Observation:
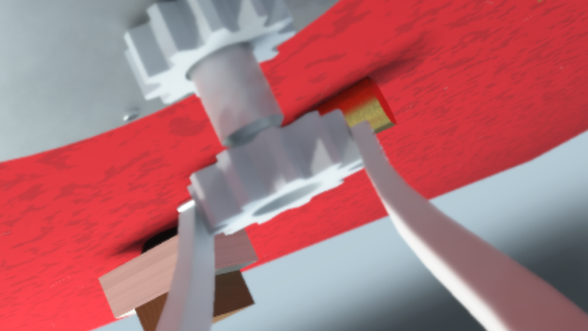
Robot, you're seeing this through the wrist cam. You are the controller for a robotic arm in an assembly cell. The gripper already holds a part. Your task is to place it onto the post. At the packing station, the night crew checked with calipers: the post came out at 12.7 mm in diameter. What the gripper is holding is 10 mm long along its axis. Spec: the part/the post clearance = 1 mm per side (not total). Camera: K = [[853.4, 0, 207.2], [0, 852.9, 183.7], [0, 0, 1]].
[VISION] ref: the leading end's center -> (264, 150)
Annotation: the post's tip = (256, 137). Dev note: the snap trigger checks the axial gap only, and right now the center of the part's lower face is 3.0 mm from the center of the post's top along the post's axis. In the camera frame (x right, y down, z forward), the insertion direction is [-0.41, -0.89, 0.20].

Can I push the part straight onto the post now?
Yes. It's lined up and straight, so guide it straight on.
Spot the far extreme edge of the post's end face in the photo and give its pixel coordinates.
(258, 142)
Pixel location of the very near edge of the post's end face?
(253, 132)
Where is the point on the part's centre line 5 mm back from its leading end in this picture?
(276, 175)
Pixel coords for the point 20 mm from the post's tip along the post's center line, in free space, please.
(302, 235)
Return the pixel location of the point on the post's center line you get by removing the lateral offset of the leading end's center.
(262, 151)
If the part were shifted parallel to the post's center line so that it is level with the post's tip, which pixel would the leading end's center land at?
(257, 136)
